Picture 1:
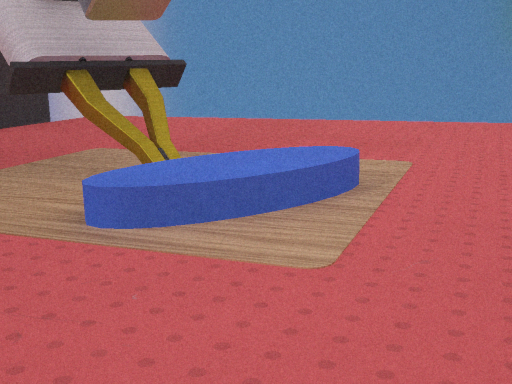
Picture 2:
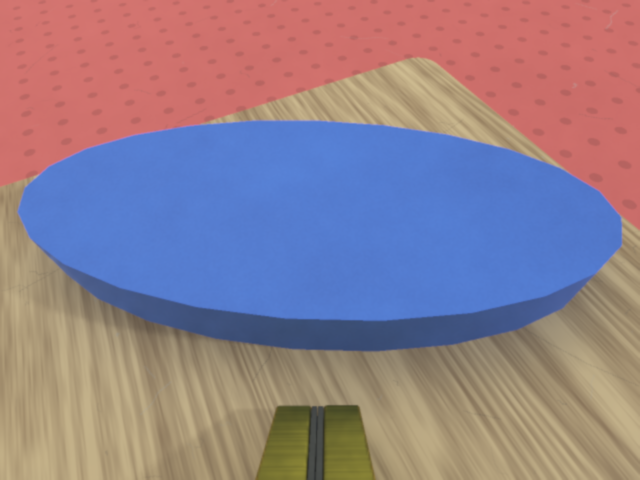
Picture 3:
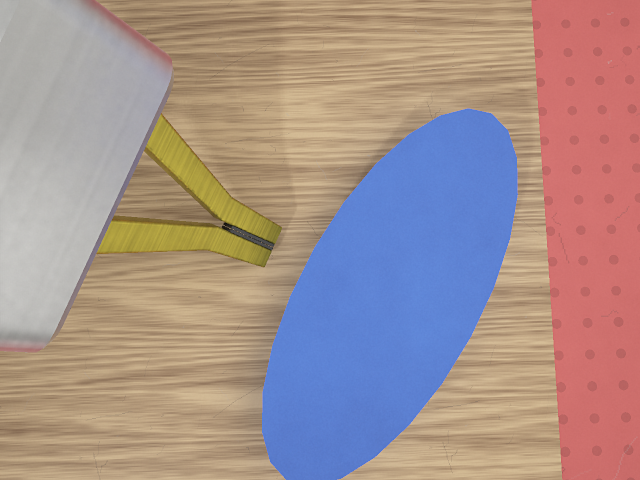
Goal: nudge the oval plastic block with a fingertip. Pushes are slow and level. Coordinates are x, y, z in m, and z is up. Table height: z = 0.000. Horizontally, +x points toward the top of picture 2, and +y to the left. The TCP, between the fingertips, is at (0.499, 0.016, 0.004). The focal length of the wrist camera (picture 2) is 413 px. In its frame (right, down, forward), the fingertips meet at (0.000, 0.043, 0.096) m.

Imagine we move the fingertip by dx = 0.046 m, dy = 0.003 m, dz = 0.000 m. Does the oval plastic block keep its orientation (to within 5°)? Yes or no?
Yes
